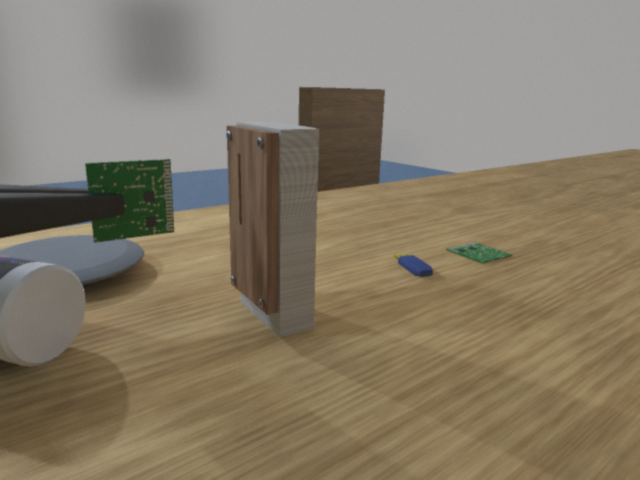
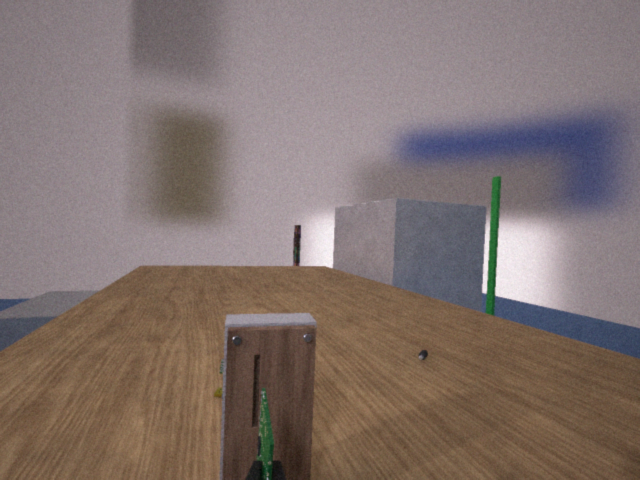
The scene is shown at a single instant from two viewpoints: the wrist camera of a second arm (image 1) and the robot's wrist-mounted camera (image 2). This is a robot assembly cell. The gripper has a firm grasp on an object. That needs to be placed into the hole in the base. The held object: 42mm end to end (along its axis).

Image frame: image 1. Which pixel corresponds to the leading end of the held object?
(172, 196)

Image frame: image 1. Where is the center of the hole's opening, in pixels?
(239, 190)

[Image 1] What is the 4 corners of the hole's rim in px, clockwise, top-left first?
(237, 153), (240, 154), (241, 226), (239, 224)

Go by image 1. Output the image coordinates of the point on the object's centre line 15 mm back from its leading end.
(144, 198)

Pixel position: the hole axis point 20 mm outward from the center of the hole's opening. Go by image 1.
(207, 193)

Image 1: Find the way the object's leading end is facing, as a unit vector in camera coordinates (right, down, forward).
[0.84, -0.14, 0.52]

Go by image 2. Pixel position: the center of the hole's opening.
(256, 391)

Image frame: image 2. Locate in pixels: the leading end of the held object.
(260, 431)

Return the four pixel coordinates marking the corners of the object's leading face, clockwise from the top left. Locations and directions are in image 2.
(261, 388), (265, 388), (258, 474), (255, 474)

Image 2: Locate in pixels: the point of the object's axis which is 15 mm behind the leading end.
(262, 451)

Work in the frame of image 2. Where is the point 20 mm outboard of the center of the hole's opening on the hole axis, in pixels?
(258, 409)

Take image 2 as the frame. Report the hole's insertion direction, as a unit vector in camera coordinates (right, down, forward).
[-0.24, -0.03, 0.97]

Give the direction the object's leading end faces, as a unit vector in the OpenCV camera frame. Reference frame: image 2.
[-0.24, -0.03, 0.97]

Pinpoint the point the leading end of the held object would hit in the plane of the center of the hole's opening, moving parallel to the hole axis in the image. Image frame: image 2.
(256, 390)

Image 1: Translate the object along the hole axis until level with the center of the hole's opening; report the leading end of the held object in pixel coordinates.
(239, 190)

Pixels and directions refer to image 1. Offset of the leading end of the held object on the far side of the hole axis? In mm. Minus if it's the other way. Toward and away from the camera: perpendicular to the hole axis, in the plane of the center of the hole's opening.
0

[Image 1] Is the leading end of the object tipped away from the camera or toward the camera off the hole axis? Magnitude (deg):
0 degrees

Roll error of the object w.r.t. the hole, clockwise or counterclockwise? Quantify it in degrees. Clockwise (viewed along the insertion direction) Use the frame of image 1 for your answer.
clockwise, 2 degrees

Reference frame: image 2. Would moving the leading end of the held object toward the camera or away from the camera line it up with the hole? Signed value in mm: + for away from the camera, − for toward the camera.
0
